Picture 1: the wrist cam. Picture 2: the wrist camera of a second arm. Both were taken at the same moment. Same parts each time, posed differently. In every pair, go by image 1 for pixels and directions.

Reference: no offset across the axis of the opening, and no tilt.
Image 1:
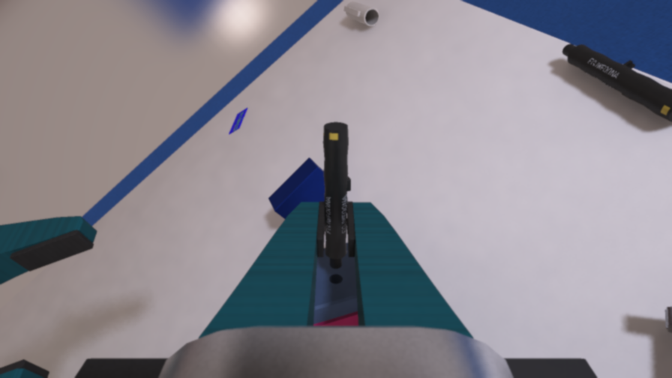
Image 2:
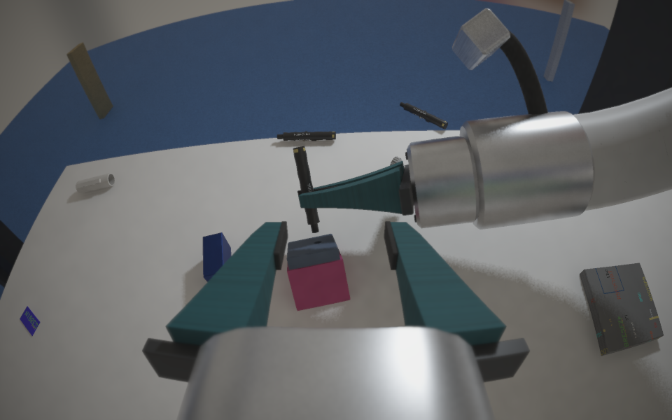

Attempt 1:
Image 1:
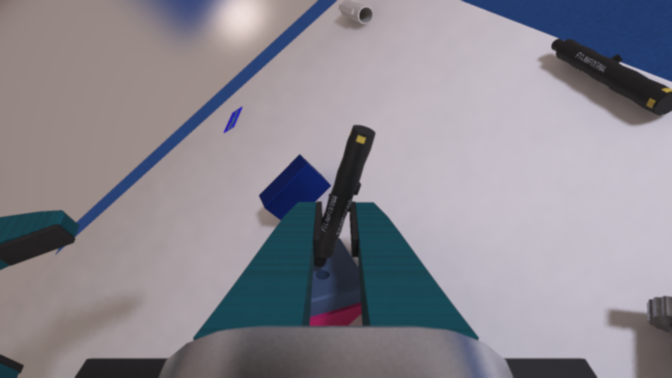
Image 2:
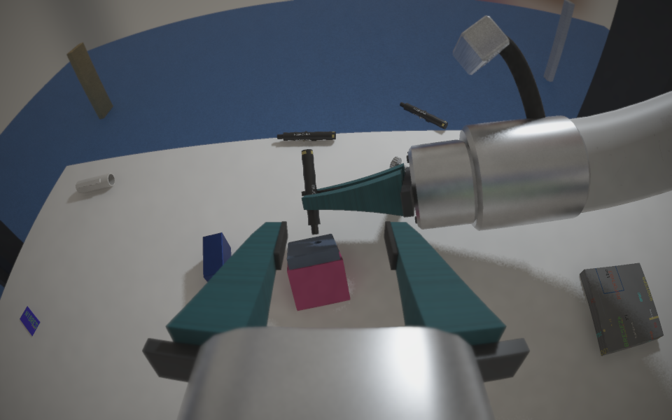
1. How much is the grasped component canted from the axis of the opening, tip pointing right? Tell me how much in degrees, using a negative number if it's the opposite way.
-16

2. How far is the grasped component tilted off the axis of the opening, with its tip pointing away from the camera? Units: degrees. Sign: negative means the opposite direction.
1
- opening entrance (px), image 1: (322, 274)
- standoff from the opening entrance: 6.8 mm

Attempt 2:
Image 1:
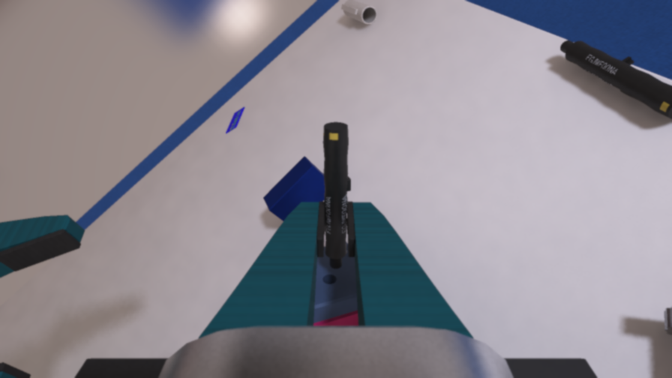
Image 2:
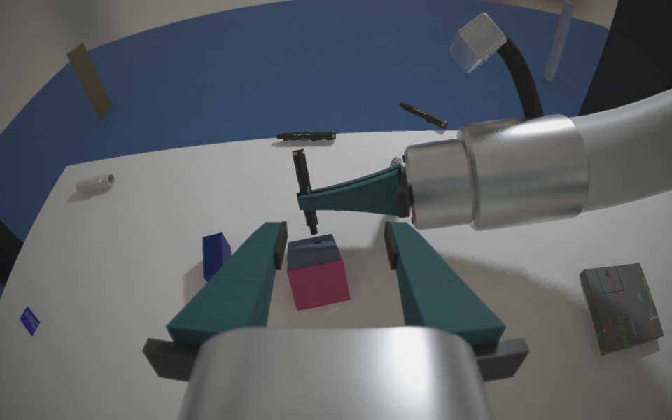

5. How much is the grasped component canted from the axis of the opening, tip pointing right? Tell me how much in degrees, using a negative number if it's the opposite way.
0

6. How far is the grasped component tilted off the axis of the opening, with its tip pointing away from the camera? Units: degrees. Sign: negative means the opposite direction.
0
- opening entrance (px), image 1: (329, 279)
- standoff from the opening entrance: 6.3 mm
